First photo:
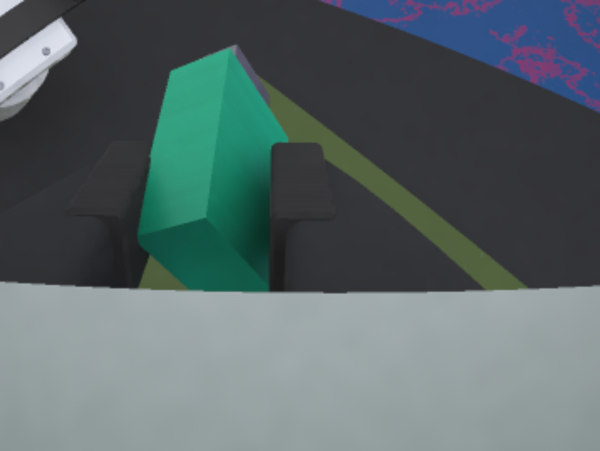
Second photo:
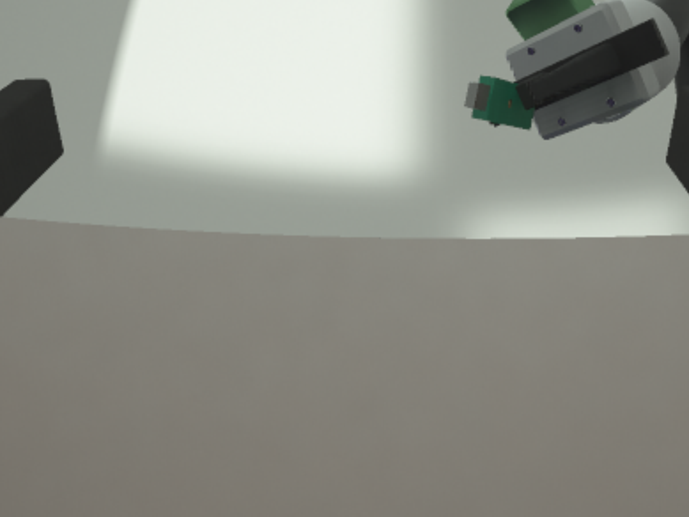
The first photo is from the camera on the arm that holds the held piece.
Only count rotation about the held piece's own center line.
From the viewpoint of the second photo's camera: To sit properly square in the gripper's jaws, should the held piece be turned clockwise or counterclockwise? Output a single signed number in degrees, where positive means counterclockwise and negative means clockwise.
26.3

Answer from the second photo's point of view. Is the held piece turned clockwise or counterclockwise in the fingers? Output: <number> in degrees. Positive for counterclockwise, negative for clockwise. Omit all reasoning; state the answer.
-26.3
